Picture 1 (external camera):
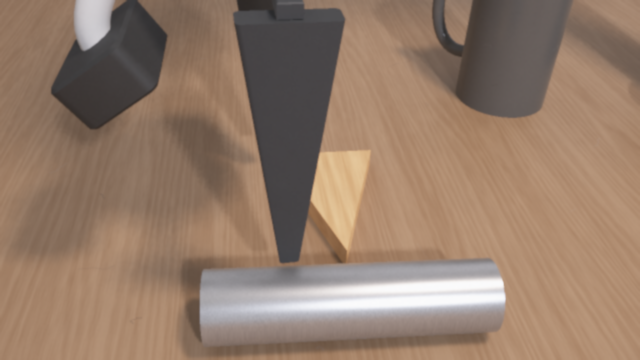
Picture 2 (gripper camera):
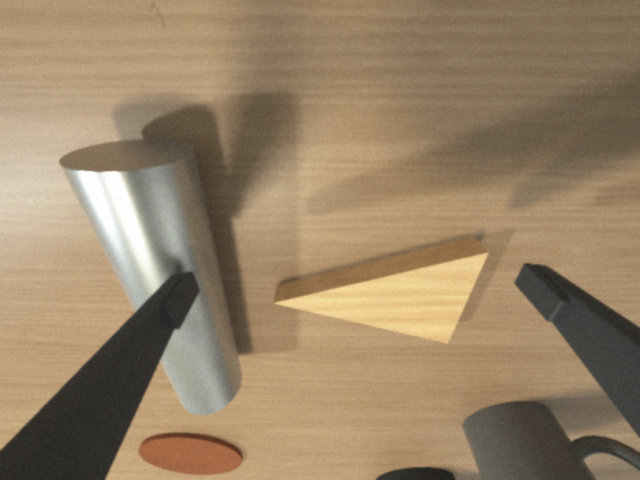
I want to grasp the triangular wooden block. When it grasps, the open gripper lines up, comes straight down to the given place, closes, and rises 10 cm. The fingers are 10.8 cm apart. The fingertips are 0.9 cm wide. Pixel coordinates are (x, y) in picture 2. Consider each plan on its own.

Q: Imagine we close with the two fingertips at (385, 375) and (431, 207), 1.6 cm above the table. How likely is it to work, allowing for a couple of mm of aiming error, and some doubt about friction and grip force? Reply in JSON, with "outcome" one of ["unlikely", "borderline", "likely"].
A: {"outcome": "unlikely"}

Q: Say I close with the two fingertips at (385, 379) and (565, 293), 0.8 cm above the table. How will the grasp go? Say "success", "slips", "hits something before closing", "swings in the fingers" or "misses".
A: misses

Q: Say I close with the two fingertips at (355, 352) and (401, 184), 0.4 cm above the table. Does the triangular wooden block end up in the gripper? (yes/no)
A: yes
